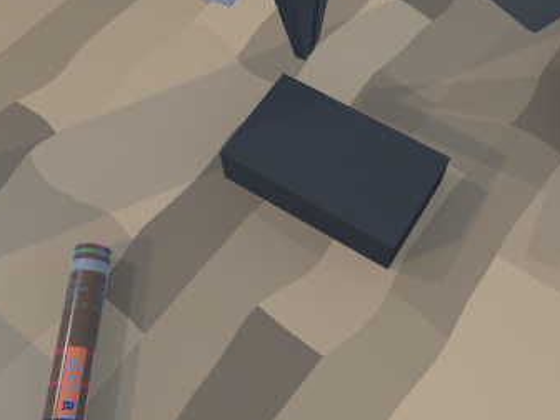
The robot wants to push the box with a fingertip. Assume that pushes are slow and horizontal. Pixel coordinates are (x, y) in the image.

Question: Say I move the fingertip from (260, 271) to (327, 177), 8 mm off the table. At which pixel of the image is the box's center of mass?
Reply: (333, 167)

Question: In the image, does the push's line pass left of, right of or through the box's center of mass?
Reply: Through it

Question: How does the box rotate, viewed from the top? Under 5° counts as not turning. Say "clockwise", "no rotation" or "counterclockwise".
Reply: no rotation
